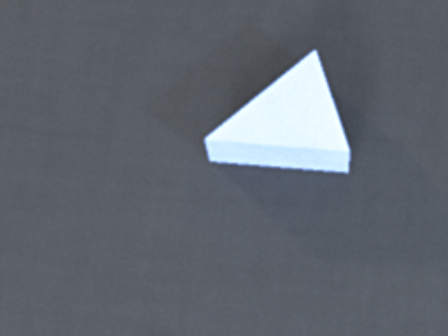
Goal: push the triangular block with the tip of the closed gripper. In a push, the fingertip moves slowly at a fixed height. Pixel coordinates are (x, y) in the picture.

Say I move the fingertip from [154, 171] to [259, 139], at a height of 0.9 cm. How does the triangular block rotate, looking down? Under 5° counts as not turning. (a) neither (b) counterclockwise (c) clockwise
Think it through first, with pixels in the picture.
In the picture, it goes mostly right.
The center of mass is at [290, 124]. Projected to the push's height, it's at [290, 129].
The push's line passes through the center of mass.
Pushing right, through the center of mass, slides it with almost no turn.
Answer: a
